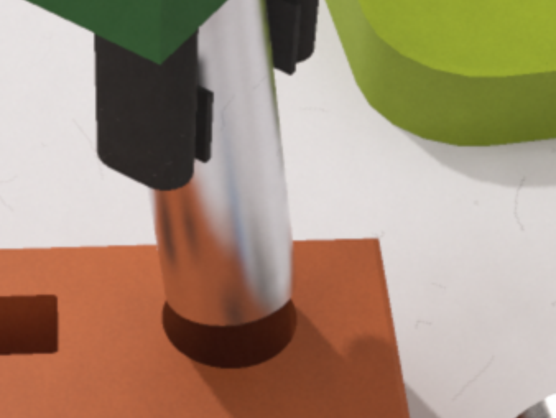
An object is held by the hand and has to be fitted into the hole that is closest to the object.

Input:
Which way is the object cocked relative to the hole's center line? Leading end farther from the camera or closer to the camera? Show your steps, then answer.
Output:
If it were straight, the object would be seen about 43° from end-on
It's seen about 54° from end-on
Its rear end leans 54 - 43 = 11° farther from the camera, so its leading end points closer to the camera
So: Closer
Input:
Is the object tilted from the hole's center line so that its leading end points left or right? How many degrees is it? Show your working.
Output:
Leading end at (231, 289)
30 mm back along its center line: (211, 143)
If it were straight, that would be at (236, 164)
The difference has a component of 26.1 px left
At about 6.13 px/mm, that's 26.1 / 6.13 = 4.3 mm
Its rear end leans asin(4.3 / 30) = 8° that way, so its leading end points right
So: Right, 8°
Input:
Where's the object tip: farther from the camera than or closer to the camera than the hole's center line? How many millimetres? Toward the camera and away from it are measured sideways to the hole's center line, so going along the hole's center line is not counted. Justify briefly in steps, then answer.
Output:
Leading end at (231, 289), hole at (229, 317)
Gap along the axis ≈ 7.3 mm
Pushed straight in, it lands at (230, 317)
Its miss has a component of 0.1 px closer to the camera
Scale that way ≈ 4.19 px/mm
Offset = 0.1 / 4.19 = 0.0 mm
So: 0.0 mm
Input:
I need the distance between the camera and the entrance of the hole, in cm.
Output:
32.9 cm
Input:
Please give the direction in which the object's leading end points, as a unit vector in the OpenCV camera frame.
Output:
[0.06, 0.77, 0.63]
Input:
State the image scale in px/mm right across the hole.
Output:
5.6
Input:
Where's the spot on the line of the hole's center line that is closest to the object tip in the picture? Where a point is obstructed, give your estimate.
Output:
(230, 289)
